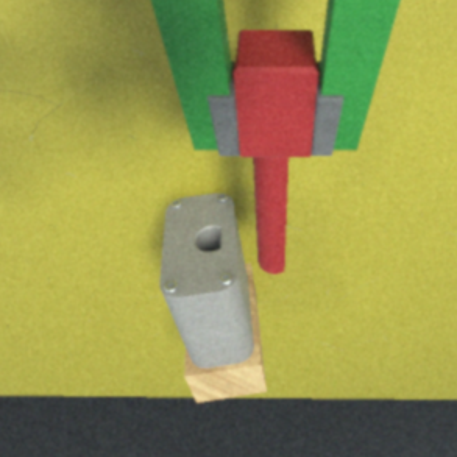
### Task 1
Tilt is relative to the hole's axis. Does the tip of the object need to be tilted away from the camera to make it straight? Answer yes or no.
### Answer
no
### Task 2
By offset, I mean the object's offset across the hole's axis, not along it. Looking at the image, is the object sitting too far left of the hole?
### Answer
No
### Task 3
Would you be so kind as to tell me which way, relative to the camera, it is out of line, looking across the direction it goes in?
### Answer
Toward the camera
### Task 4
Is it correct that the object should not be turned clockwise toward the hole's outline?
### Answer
Yes
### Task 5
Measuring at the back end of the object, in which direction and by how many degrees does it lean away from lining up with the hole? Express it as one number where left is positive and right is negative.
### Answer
-3°
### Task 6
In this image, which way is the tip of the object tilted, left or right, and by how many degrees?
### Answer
Left, 3 degrees
